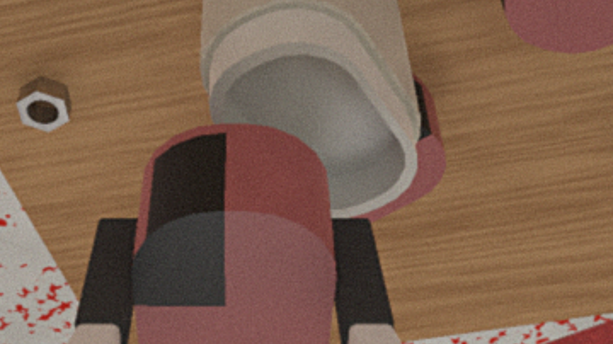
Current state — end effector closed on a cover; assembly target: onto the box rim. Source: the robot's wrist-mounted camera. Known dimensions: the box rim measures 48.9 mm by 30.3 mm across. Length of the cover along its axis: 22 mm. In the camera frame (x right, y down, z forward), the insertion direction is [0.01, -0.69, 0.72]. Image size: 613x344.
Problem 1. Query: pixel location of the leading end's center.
(235,227)
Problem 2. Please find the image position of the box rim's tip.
(316,138)
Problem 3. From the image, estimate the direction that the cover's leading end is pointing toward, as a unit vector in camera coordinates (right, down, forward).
[0.01, -0.66, 0.75]
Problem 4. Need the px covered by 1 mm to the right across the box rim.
5.2
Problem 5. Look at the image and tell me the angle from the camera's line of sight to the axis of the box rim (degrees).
44°
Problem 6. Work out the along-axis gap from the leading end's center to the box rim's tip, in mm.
13 mm
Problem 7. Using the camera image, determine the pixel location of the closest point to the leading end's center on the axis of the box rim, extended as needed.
(319,186)
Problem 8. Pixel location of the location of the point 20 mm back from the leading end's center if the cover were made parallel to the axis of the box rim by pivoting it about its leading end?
(234,312)
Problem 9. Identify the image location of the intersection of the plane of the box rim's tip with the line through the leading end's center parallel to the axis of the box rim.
(235,179)
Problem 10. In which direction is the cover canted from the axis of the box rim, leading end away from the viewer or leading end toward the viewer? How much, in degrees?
Away, 2°
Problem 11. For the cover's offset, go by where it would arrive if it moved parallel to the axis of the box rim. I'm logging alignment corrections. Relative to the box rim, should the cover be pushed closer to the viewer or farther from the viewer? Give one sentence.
It should be pushed closer to the viewer.
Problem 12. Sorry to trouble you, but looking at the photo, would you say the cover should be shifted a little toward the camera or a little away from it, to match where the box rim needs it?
toward
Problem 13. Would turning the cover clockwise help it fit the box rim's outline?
No.
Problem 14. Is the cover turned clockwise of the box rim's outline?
Yes.
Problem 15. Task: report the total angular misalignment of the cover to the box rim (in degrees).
2°
